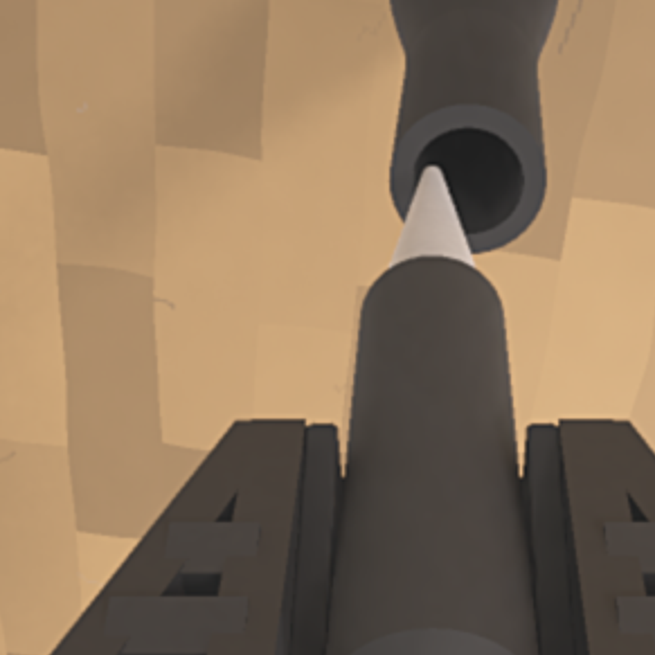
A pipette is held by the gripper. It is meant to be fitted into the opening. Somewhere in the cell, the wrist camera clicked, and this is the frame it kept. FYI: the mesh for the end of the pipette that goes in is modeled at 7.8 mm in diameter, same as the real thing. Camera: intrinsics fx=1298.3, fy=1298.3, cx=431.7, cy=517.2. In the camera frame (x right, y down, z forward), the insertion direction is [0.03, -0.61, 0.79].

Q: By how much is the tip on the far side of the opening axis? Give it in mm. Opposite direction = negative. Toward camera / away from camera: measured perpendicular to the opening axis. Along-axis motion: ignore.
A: -2
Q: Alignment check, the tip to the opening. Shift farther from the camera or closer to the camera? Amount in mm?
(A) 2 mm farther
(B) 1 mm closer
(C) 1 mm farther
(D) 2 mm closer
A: A
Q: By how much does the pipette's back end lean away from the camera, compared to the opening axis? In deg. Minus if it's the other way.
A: -2
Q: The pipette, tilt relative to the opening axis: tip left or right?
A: left
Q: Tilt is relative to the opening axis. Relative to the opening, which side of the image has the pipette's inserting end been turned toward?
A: Left
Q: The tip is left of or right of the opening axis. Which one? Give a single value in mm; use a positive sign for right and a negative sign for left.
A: -3
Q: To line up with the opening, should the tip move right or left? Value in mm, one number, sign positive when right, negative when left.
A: 3
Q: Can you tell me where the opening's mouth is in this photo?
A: [467, 182]
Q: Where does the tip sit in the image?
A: [432, 175]
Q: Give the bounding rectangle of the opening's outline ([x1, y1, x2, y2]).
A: [411, 127, 523, 234]
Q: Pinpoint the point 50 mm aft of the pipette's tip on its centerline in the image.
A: [432, 522]
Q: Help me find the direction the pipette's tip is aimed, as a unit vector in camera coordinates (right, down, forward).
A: [0.00, -0.58, 0.81]
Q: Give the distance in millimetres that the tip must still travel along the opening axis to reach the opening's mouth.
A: 3 mm
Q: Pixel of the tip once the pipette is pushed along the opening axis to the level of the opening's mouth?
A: [433, 162]
